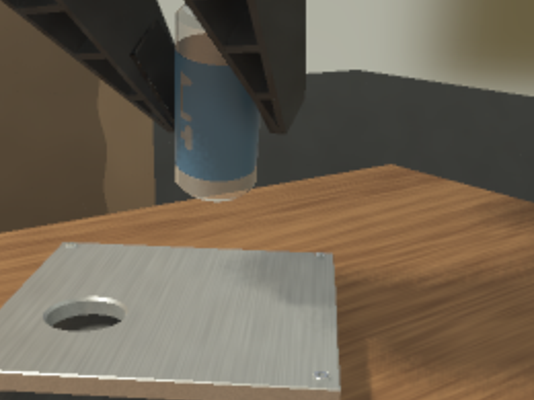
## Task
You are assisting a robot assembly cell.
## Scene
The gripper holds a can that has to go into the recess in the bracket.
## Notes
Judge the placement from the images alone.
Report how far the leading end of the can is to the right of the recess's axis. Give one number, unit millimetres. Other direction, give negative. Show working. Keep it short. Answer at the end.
Bottom at [215, 184], recess at [86, 313]
Gap along the axis ≈ 45.4 mm
Pushed straight in, it lands at [215, 318]
Its miss has a component of 129.1 px to the right
Scale that way ≈ 3.06 px/mm
Offset = 129.1 / 3.06 = 42.2 mm
So: 42.2

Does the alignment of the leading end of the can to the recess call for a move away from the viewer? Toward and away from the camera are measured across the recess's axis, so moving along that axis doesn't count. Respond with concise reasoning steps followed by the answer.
Bottom at [215, 184], recess at [86, 313]
Gap along the axis ≈ 45.4 mm
Pushed straight in, it lands at [215, 318]
Its miss has a component of 10.8 px toward the viewer
Scale that way ≈ 1.25 px/mm
Offset = 10.8 / 1.25 = 8.6 mm
So: Yes

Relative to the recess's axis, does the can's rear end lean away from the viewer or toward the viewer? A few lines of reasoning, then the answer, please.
If it were straight, the can would be seen about 75° from end-on
It's seen about 60° from end-on
Its rear end leans 75 - 60 = 15° toward the viewer, so its bottom points away from the viewer
So: Toward
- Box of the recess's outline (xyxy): [46, 297, 125, 329]
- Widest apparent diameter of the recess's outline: 79 px
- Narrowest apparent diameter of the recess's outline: 31 px
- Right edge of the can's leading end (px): [248, 184]
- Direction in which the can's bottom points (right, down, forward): [-0.07, 0.80, 0.60]
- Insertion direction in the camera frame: [-0.02, 0.93, 0.37]
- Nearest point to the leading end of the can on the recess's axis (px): [76, 179]
